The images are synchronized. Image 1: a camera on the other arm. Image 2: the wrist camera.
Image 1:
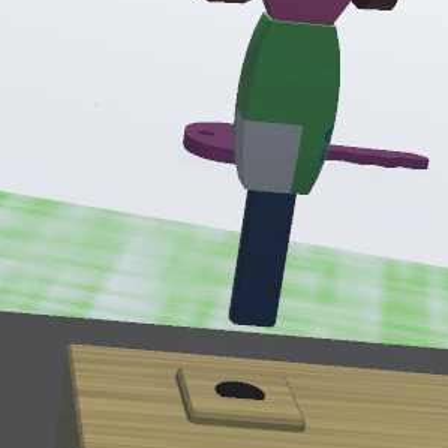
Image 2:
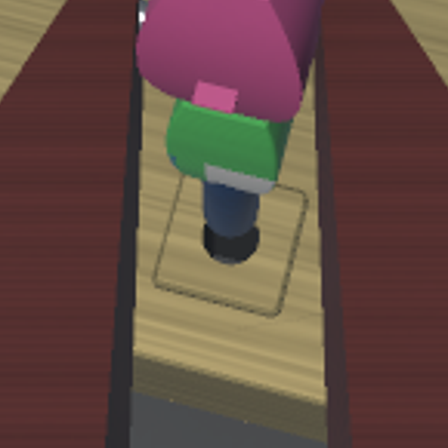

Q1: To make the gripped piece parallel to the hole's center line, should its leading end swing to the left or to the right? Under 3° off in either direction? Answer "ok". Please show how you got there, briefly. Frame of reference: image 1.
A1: Leading end at (251, 321)
20 mm back along its center line: (283, 120)
If it were straight, that would be at (284, 120)
The difference has a component of 0.9 px to the left
At about 10.99 px/mm, that's 0.9 / 10.99 = 0.1 mm
Its rear end leans asin(0.1 / 20) = 0° that way
=> ok

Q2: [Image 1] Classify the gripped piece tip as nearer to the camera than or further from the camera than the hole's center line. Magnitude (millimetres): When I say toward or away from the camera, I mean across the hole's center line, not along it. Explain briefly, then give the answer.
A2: Image 1: leading end at (251, 321), hole at (240, 392)
Image 2: leading end at (230, 210), hole at (230, 236)
Let g be the gap along the axis, d the offset away from image 1's camera, and s the offset to the right in image 1
s ≈ 0.0 mm
In image 1 it looks 6.9 mm out along the axis: 0.92 g + 0.4 d = 6.9
In image 2 it looks 2.1 mm out along the axis: 0.26 g - 0.85 d + 0.46 s = 2.1
Solving: g = 7.6 mm, d = -0.2 mm
=> nearer, 0.2 mm
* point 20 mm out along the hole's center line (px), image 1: (271, 198)
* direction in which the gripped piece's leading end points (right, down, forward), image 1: [-0.10, 0.94, 0.32]
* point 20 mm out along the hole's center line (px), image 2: (229, 165)
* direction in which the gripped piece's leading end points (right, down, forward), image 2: [0.00, 0.45, 0.89]
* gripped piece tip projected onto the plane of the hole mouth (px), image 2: (231, 235)
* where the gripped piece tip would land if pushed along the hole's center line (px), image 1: (240, 392)
